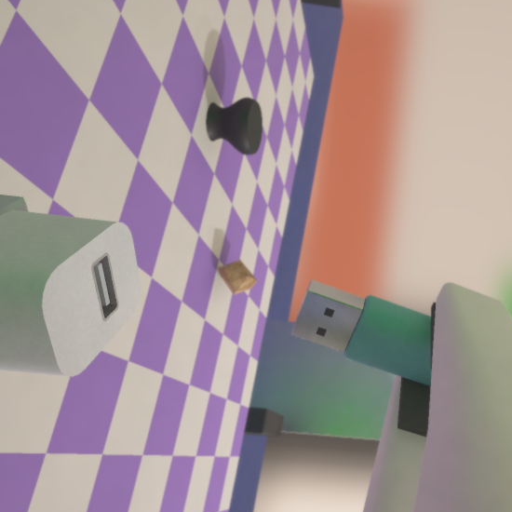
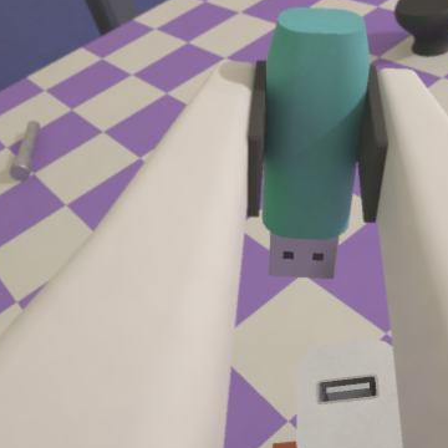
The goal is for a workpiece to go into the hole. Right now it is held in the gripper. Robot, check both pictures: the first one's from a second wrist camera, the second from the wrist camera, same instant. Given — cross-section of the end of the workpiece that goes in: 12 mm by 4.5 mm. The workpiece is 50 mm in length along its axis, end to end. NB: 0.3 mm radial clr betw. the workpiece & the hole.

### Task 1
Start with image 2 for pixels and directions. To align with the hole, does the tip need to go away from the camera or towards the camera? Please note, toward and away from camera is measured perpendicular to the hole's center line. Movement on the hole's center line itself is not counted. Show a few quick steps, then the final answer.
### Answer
Image 2: tip at (301, 269), hole at (347, 389)
Image 1: tip at (300, 307), hole at (105, 287)
Let g be the gap along the axis, d the offset away from image 2's camera, and s the offset to the right in image 2
s ≈ -1.4 mm
In image 2 it looks 22.4 mm out along the axis: 0.59 g + 0.81 d + 0.01 s = 22.4
In image 1 it looks 34.3 mm out along the axis: 0.88 g + 0.32 d + 0.34 s = 34.3
Solving: g = 40.1 mm, d = -1.5 mm
Answer: away

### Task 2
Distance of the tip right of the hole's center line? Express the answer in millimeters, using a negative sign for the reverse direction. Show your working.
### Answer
Tip at (301, 269), hole at (347, 389)
Gap along the axis ≈ 39.7 mm
Pushed straight in, it lands at (342, 395)
Its miss has a component of 6.4 px left
Scale that way ≈ 4.58 px/mm
Offset = 6.4 / 4.58 = 1.4 mm
Answer: -1.4

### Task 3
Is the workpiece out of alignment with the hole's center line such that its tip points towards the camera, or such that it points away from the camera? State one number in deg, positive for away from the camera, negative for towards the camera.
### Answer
+4

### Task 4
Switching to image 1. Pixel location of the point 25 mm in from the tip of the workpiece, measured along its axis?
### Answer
(412, 345)

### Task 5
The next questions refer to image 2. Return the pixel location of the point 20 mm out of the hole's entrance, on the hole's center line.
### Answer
(328, 330)

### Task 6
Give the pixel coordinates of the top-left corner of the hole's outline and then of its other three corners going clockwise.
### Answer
(319, 382), (374, 376), (376, 395), (319, 402)

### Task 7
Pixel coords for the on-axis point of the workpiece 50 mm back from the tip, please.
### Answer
(321, 20)

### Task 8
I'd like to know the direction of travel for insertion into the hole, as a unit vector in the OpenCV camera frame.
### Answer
[0.25, 0.78, 0.58]

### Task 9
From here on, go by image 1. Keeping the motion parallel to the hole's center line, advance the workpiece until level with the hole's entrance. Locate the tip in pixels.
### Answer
(100, 286)
